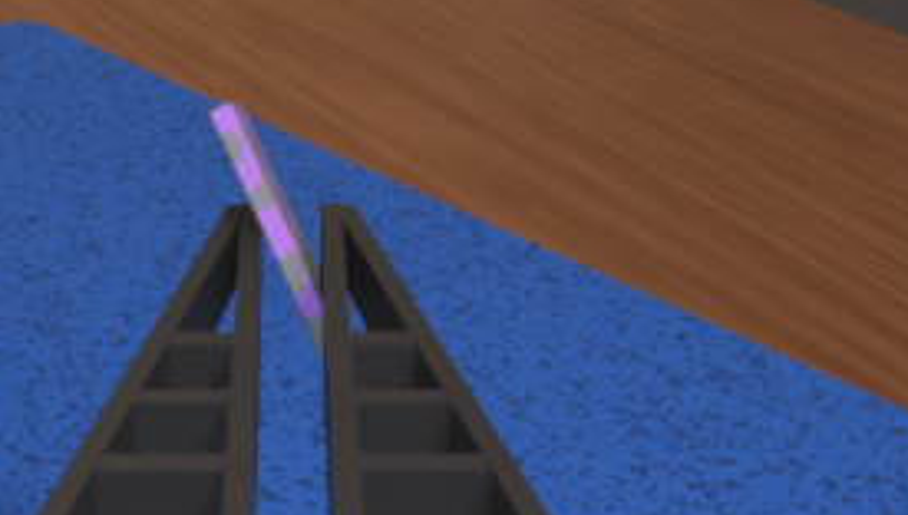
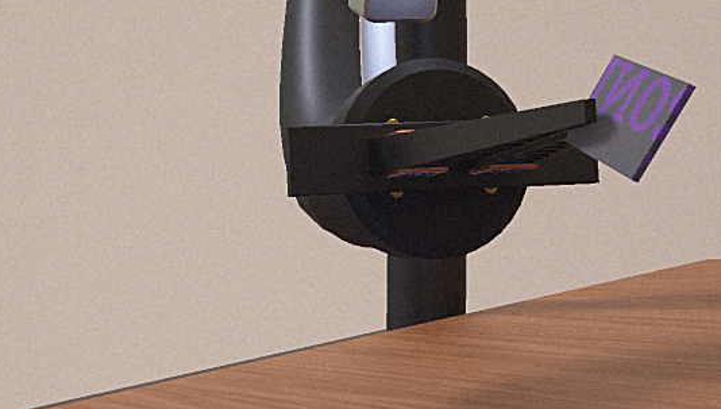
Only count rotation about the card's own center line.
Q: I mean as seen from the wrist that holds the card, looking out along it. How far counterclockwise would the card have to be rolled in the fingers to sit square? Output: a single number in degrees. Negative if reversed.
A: -25

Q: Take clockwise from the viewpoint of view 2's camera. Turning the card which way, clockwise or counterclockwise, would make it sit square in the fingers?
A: Counterclockwise
